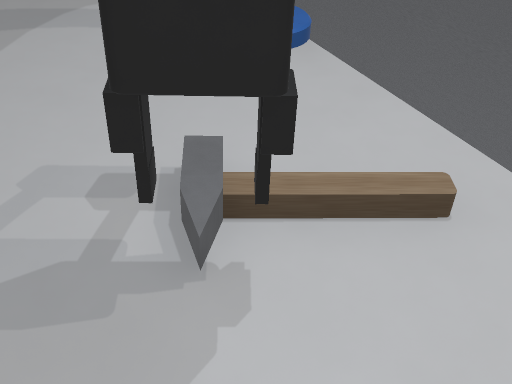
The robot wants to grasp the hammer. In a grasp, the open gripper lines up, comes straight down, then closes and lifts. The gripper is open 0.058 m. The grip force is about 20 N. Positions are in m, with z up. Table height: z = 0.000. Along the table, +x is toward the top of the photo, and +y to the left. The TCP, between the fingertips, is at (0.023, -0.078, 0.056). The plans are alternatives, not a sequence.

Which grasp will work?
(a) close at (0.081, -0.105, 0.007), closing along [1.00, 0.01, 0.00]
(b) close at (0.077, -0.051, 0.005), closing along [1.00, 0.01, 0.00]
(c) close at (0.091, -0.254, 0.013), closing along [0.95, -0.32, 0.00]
(a)
